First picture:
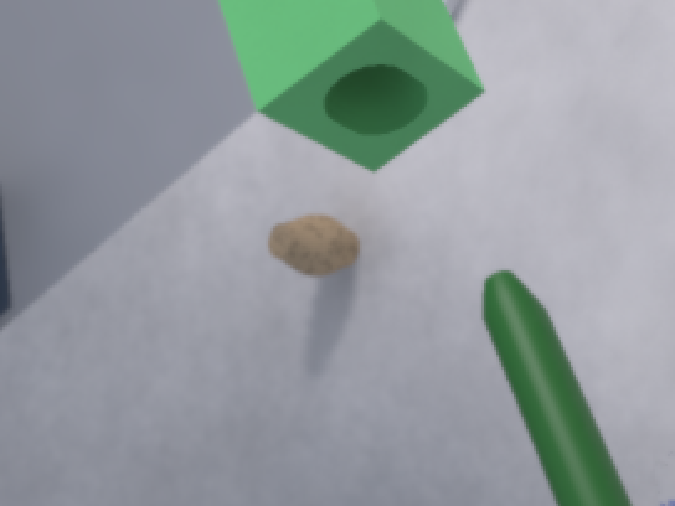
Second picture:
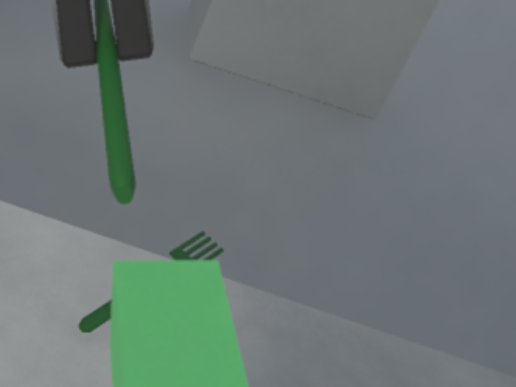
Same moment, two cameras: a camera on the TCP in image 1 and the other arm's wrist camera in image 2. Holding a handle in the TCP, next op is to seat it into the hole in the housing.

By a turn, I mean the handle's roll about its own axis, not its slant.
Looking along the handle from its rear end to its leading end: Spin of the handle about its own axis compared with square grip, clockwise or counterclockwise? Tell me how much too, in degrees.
0°
